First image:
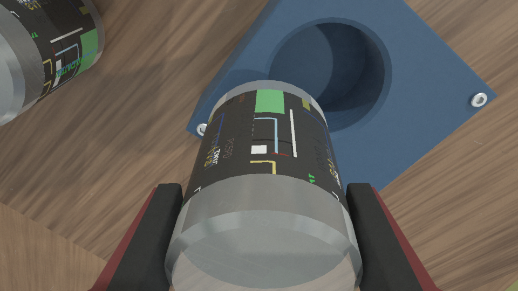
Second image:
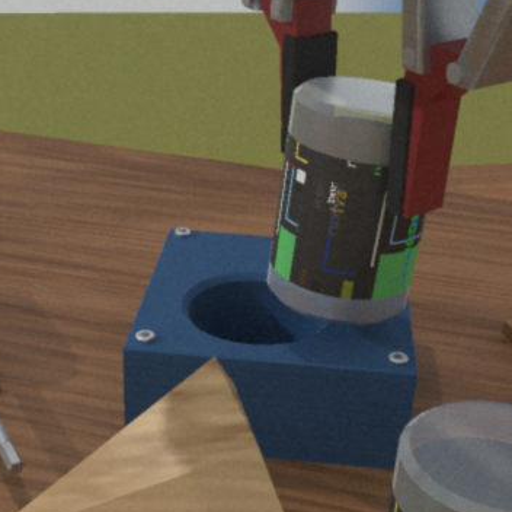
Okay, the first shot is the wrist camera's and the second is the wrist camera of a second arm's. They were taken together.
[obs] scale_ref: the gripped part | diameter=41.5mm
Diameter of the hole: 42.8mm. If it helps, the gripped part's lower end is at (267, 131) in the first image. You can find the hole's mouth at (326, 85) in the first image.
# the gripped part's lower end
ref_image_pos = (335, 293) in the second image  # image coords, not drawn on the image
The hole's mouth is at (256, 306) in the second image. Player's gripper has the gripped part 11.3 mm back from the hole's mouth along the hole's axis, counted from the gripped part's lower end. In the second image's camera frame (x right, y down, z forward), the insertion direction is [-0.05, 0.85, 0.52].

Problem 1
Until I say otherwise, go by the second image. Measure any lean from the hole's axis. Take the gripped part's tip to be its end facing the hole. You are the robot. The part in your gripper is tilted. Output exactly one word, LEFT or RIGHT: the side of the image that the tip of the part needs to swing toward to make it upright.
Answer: RIGHT
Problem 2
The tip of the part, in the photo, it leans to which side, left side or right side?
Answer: left
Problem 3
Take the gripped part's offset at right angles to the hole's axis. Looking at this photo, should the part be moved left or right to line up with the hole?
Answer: It should be moved left.
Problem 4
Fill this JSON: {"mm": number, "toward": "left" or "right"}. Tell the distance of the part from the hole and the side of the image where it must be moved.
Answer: {"mm": 23.5, "toward": "left"}
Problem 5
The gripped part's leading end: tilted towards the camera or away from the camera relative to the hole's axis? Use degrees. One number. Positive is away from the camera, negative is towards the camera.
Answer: -2
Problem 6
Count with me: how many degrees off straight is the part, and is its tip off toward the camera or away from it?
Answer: 2 degrees, toward the camera.
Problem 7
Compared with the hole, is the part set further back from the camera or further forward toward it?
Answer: Further forward
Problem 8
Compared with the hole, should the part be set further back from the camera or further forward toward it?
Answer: Further back
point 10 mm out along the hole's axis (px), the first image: (331, 95)
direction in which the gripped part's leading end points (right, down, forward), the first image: [0.02, -0.58, 0.82]
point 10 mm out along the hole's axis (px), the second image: (258, 277)
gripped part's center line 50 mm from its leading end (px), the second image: (366, 127)
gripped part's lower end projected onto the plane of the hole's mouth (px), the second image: (332, 327)
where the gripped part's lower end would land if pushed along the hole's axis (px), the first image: (267, 117)
